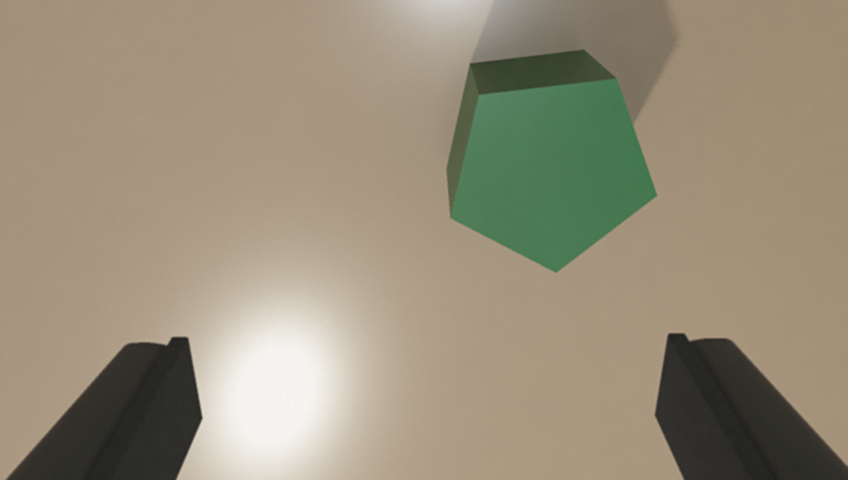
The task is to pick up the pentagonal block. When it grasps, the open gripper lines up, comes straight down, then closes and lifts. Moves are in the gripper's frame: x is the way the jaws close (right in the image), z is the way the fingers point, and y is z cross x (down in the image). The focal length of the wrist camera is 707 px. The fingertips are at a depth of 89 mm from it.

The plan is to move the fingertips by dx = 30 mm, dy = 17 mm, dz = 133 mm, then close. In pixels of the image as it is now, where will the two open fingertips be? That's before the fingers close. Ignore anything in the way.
[428, 159] and [618, 157]

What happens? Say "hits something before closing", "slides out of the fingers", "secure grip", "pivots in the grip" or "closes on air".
hits something before closing

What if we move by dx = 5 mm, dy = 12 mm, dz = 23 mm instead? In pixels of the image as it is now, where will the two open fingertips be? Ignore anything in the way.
[282, 351] and [640, 348]

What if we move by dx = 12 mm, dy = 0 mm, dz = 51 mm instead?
[338, 216] and [643, 214]
